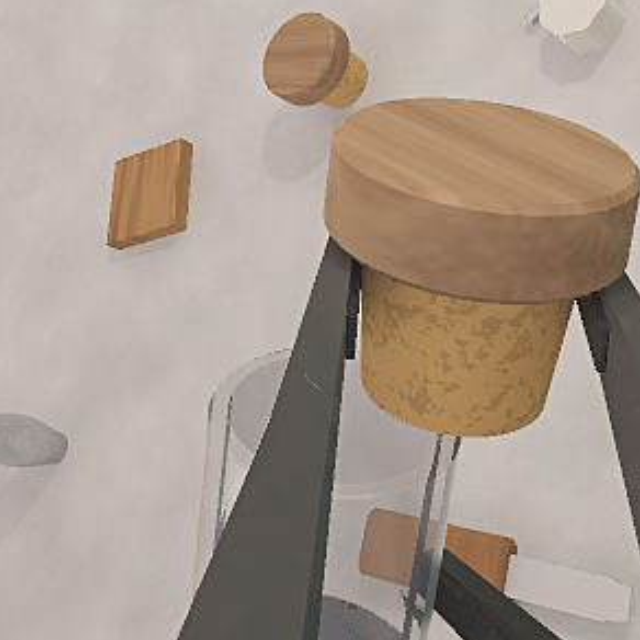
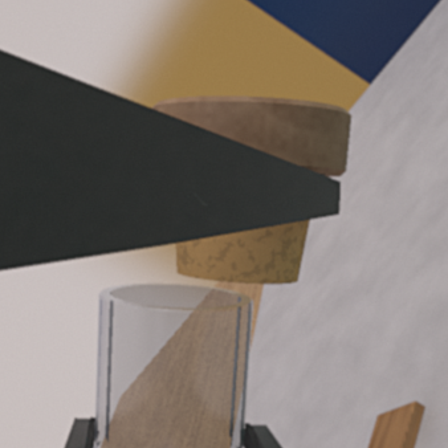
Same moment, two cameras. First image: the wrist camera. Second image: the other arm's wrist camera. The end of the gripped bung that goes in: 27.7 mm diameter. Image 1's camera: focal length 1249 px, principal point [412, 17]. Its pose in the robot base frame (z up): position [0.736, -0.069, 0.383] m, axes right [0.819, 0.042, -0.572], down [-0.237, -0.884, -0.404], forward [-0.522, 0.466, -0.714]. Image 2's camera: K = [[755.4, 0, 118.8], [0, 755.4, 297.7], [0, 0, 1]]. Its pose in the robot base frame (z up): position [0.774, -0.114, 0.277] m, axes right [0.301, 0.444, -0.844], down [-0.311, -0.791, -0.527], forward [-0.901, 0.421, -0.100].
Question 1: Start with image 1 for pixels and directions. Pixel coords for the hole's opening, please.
[336, 414]
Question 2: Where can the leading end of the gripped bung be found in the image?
[453, 383]
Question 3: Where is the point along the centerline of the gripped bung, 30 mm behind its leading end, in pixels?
[484, 169]
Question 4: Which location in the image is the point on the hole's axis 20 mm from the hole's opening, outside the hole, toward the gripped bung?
[354, 277]
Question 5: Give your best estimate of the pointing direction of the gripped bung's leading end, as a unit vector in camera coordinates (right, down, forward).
[-0.12, 0.96, 0.24]
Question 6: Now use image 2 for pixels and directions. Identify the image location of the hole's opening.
[175, 295]
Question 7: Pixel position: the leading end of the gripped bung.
[236, 276]
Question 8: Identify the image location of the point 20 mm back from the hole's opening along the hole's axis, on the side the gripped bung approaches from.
[180, 202]
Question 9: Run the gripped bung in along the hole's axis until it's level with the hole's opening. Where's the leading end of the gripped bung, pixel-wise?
[234, 305]
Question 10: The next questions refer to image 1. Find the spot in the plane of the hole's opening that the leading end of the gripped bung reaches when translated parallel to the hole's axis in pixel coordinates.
[446, 423]
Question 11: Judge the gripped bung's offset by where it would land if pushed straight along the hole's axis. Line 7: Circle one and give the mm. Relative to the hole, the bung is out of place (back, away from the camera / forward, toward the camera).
Back, away from the camera, 1.8 mm
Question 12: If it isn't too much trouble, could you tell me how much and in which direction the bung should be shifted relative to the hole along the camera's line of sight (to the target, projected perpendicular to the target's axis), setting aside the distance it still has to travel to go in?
1.8 mm toward the camera
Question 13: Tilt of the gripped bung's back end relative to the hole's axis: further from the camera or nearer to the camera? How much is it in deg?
Further, 2°
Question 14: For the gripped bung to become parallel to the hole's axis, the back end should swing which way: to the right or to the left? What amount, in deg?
Right, 1°
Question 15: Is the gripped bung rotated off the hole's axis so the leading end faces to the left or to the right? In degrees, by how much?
Right, 1°
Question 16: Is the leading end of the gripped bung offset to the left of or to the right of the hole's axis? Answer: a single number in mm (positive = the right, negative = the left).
+14.5
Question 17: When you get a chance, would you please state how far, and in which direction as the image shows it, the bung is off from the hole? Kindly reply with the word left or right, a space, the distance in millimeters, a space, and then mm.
right 14.5 mm
